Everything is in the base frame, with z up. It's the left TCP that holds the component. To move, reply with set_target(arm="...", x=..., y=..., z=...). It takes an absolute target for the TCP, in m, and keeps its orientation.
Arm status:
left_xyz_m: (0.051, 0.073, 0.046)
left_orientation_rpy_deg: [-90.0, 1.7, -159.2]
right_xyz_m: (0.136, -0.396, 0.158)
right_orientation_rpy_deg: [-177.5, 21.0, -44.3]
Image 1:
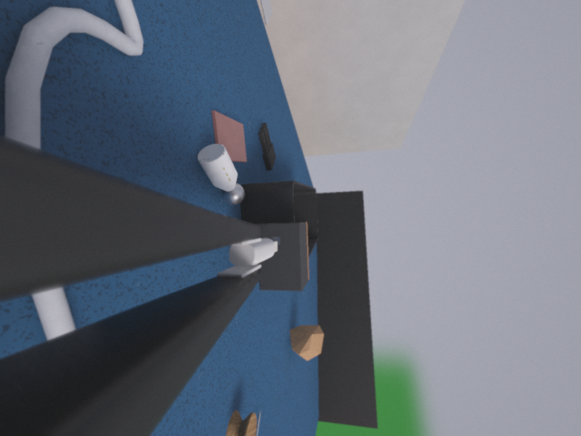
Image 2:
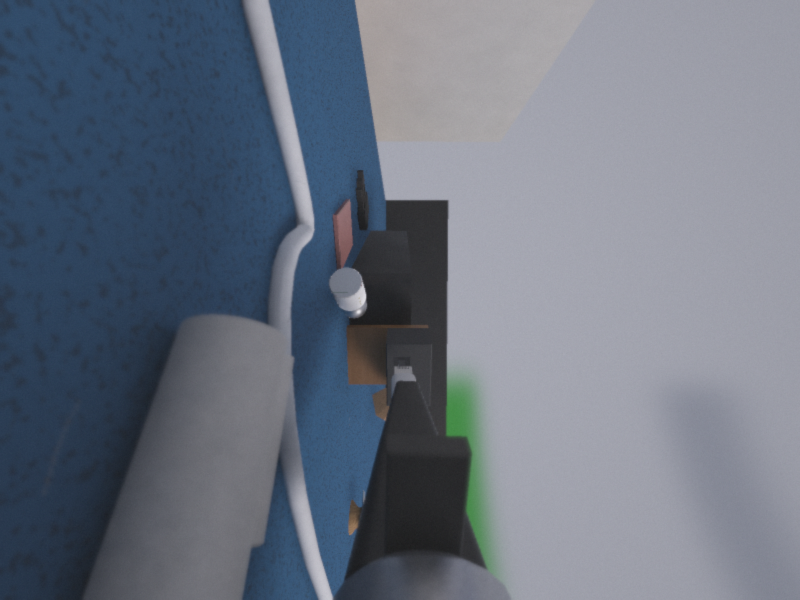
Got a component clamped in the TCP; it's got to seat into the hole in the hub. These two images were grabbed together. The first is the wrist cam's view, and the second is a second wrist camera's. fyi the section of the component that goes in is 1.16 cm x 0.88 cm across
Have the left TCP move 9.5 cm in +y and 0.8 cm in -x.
set_target(arm="left", x=0.043, y=0.168, z=0.046)
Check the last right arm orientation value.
[-177.5, 21.0, -44.3]
